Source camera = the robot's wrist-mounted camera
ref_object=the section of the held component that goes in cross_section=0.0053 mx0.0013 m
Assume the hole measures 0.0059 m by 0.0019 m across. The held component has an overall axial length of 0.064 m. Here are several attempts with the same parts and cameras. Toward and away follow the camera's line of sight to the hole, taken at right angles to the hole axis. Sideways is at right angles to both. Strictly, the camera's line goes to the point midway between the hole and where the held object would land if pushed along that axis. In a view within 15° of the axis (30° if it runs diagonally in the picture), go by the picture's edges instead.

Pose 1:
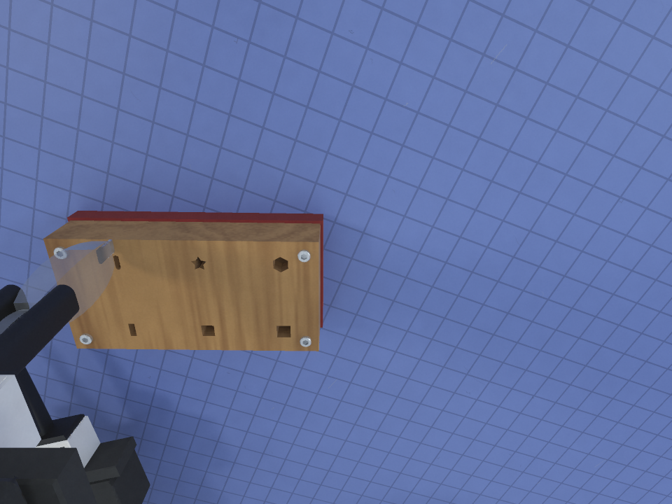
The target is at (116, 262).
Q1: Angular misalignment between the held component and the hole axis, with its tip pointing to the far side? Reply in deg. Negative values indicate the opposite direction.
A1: 4
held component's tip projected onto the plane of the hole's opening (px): (112, 245)
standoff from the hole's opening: 0.3 mm

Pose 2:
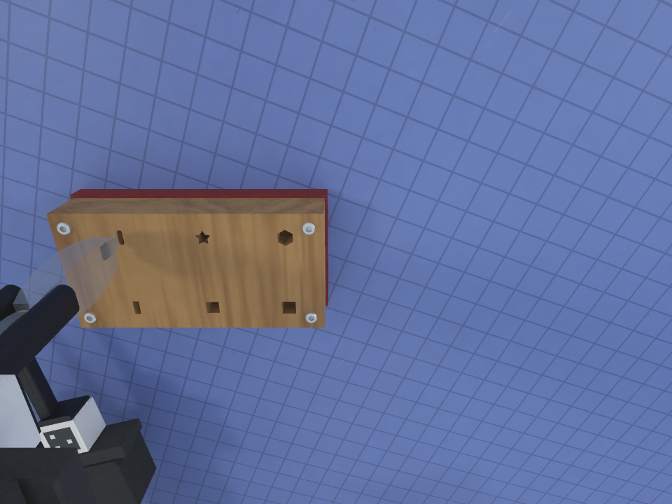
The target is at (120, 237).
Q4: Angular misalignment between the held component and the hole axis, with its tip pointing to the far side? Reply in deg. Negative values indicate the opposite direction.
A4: 0
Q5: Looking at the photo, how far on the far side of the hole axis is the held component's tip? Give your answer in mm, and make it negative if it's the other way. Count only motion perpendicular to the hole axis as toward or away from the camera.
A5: 0.0
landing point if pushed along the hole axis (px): (120, 237)
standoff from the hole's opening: 3.1 mm

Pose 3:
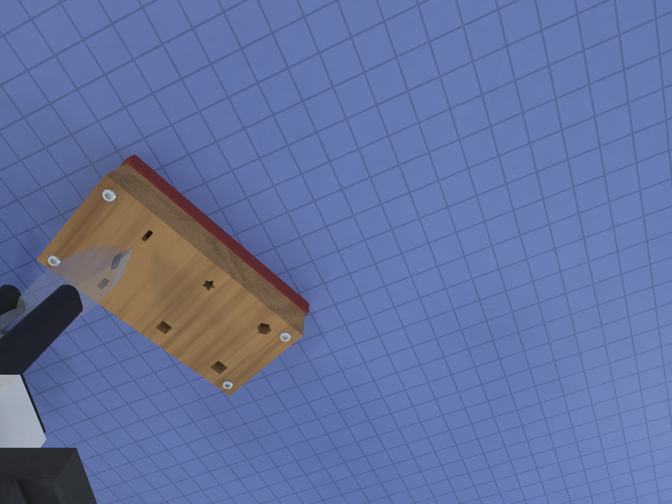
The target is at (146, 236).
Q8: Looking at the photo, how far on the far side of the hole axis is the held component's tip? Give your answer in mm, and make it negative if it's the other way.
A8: 2.9
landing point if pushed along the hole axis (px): (142, 240)
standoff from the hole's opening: 11.7 mm

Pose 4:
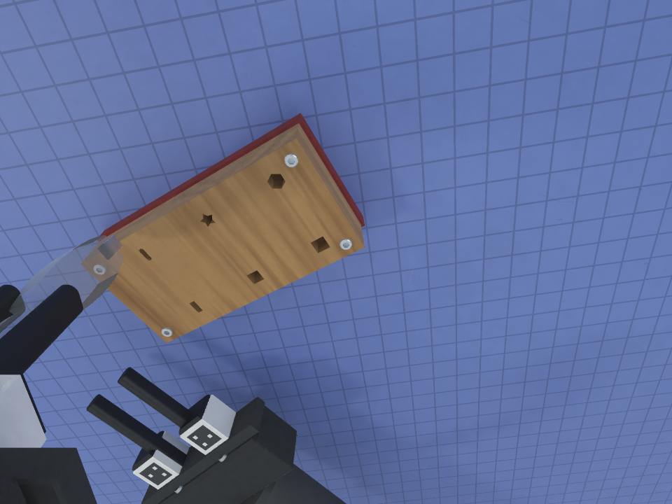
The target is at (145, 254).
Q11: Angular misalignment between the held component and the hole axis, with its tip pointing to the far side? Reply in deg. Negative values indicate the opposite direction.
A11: 5
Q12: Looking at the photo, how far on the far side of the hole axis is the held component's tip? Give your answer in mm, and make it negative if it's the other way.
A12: -4.0
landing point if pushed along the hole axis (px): (123, 232)
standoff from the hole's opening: 6.3 mm

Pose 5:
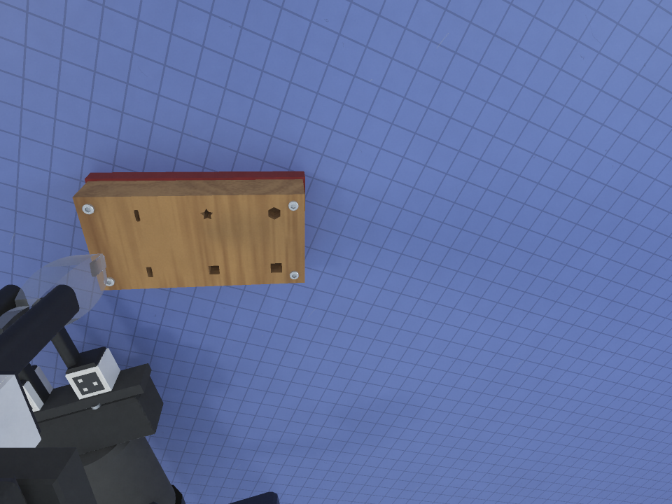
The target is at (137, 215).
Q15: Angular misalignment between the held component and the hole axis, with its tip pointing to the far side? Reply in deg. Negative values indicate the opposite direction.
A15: 14
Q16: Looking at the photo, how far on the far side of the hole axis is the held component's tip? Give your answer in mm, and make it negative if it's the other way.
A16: -0.3
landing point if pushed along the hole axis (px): (133, 213)
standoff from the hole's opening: 40.5 mm

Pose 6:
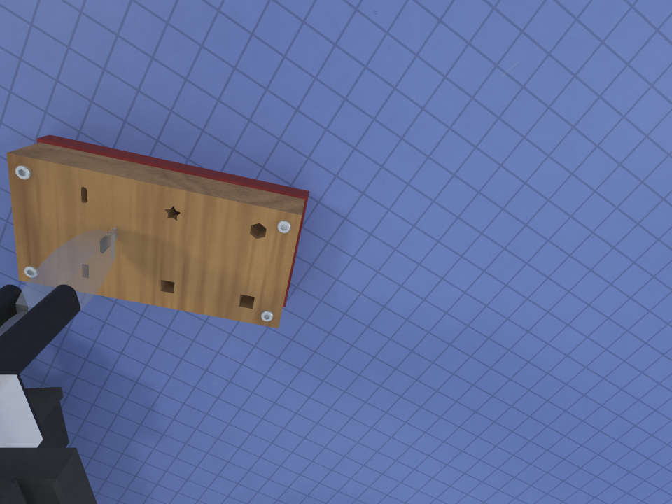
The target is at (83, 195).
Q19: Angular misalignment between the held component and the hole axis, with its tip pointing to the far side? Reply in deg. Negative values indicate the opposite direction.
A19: -3
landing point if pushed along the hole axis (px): (115, 232)
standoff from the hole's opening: 0.4 mm

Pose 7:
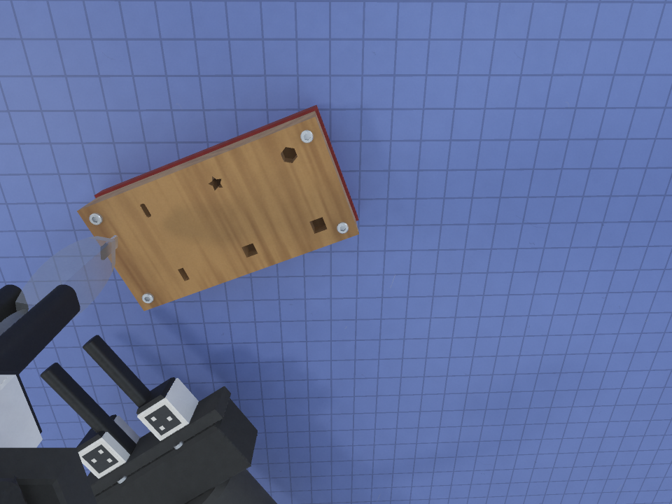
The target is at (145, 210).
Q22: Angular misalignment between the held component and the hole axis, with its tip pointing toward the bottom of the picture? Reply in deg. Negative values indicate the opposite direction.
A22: -1
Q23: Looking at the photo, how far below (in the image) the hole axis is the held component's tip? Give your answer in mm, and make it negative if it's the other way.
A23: 6.0
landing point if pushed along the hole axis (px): (133, 224)
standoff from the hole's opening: 16.8 mm
